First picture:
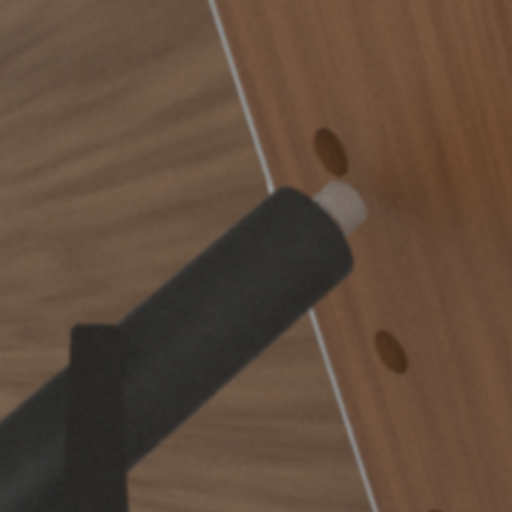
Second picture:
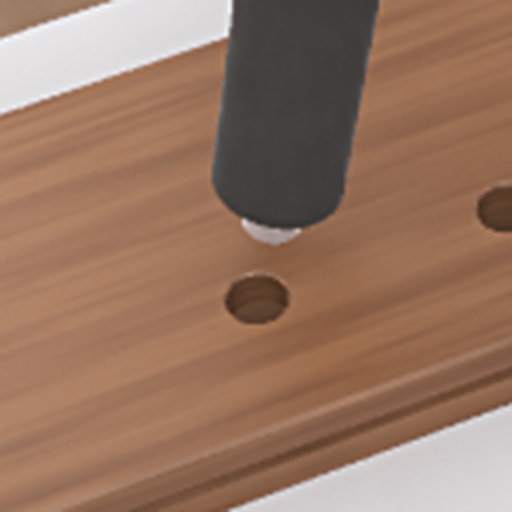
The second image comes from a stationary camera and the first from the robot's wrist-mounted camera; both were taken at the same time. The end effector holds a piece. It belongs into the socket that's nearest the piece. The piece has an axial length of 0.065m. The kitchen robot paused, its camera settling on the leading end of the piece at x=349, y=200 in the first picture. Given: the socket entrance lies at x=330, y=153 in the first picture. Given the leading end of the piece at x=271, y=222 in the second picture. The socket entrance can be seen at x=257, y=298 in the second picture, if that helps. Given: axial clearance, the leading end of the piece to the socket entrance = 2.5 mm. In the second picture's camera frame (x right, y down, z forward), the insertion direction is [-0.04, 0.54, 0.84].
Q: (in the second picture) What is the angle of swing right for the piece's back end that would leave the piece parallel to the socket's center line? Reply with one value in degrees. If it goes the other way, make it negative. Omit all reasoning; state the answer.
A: -12

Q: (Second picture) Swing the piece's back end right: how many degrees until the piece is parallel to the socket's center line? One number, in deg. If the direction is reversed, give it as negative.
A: -12
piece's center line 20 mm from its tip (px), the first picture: x=194, y=334
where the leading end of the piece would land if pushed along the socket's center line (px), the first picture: x=369, y=189
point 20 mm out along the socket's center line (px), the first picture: x=161, y=244
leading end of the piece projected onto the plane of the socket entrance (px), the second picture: x=274, y=242
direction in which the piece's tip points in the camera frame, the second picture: [-0.23, 0.60, 0.77]

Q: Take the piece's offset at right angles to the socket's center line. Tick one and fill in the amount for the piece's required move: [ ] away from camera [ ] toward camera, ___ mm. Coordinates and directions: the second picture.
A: Toward camera, 5 mm

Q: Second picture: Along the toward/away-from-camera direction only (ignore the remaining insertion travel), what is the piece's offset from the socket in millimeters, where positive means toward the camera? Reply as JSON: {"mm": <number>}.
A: {"mm": -5}
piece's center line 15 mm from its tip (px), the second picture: x=292, y=89
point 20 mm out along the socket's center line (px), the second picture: x=231, y=134

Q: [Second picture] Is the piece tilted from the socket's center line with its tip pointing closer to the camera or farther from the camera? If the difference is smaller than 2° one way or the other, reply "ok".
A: closer

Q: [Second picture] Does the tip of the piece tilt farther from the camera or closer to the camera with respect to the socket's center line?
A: closer

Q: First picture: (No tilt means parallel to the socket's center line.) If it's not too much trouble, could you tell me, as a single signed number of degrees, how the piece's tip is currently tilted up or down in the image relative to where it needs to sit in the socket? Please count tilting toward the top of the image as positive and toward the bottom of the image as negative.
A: +11°
